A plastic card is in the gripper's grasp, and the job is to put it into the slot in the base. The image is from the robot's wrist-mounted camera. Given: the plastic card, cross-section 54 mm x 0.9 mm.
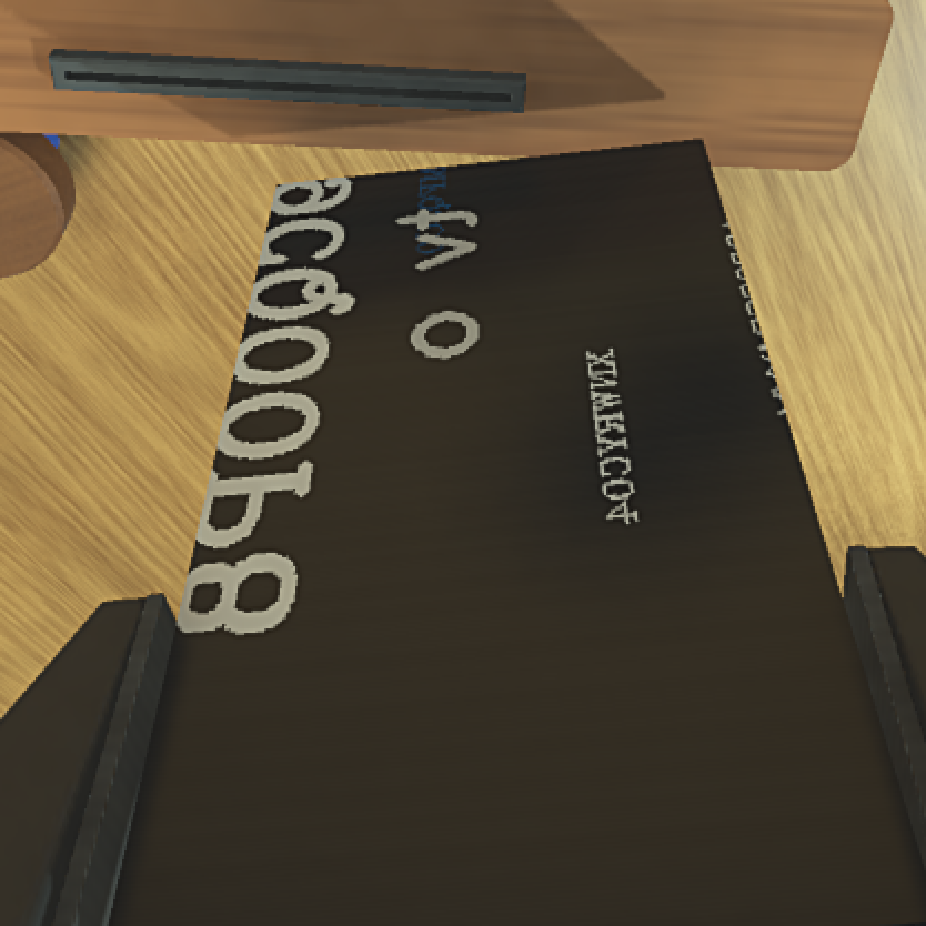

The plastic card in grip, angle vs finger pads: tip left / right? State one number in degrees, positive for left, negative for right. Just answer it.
+2

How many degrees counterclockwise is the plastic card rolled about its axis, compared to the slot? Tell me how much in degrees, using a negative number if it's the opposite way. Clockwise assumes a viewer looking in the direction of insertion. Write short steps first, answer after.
Across its tip, its midline runs from [288, 185] to [691, 141]
Matched to the slot, that would run from [283, 155] to [688, 171]
So it's rolled about 10° counterclockwise
So: +10

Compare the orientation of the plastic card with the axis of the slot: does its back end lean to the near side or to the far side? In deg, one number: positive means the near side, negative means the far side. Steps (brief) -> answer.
If it were straight, the plastic card would be seen about 36° from end-on
It's seen about 36° from end-on
Its back end leans 36 - 36 = 0°
So: 0

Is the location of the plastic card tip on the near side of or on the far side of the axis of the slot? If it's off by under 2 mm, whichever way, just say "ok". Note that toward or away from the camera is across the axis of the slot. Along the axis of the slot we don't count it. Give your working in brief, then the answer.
Tip at [488, 163], slot at [290, 87]
Gap along the axis ≈ 2.3 mm
Pushed straight in, it lands at [488, 152]
Its miss has a component of 40.6 px to the far side
Scale that way ≈ 6.61 px/mm
Offset = 40.6 / 6.61 = 6.1 mm
So: Far side

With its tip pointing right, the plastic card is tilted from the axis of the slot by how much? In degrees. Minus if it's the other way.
-1

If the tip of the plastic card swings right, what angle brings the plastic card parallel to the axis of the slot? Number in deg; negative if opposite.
+1

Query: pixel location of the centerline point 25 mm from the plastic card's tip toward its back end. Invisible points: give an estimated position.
[492, 299]

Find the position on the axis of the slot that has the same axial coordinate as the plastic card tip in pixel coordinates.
[287, 97]
